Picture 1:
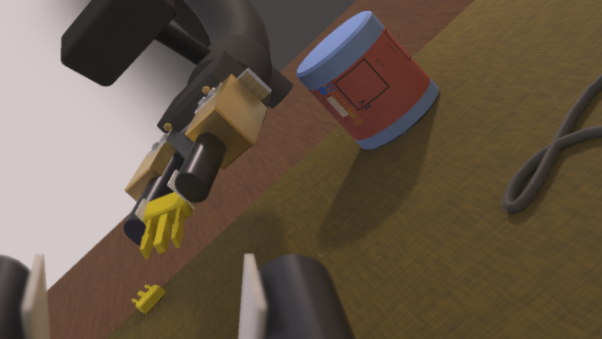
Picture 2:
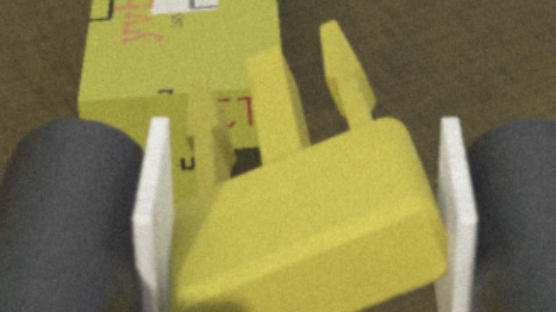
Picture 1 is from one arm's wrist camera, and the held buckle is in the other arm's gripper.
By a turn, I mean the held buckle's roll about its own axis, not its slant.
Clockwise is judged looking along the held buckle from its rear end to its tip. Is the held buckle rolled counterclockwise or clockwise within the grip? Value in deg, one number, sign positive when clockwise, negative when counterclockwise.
-22
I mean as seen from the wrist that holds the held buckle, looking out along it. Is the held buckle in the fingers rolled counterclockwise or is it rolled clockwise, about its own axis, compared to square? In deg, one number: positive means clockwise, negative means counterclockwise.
-22
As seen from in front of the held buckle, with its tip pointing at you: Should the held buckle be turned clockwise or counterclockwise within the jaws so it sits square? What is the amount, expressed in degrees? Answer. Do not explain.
Counterclockwise, 22°
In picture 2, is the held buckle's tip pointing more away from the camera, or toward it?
Away
